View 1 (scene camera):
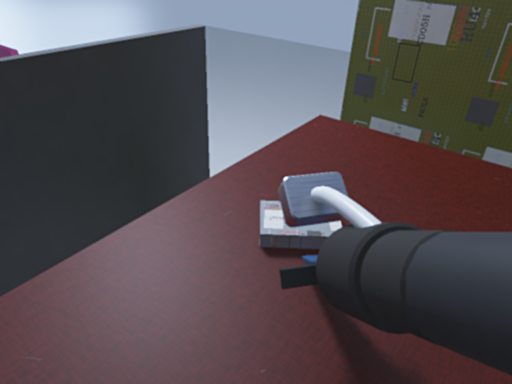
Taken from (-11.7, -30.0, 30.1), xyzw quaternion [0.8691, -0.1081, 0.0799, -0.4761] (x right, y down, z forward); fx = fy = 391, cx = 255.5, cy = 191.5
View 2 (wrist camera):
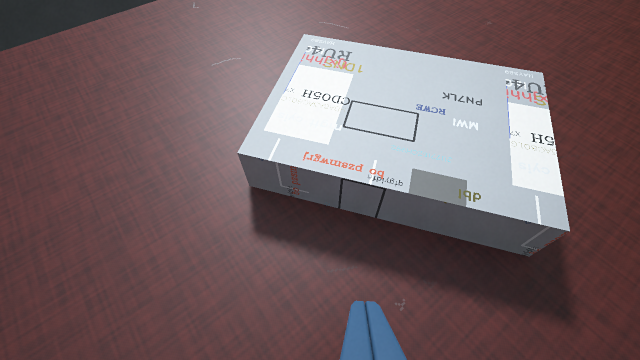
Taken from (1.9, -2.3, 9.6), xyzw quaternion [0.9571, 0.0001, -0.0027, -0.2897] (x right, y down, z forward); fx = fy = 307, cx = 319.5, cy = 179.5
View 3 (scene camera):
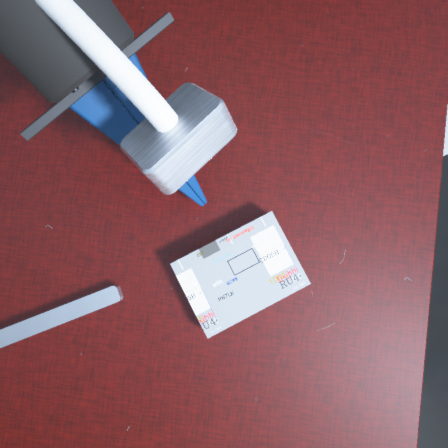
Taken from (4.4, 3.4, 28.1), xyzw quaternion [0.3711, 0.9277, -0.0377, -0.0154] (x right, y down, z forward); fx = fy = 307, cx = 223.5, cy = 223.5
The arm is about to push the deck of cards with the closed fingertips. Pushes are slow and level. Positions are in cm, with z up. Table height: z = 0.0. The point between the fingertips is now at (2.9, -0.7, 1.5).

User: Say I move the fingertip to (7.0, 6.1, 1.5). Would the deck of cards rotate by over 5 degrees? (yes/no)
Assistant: yes
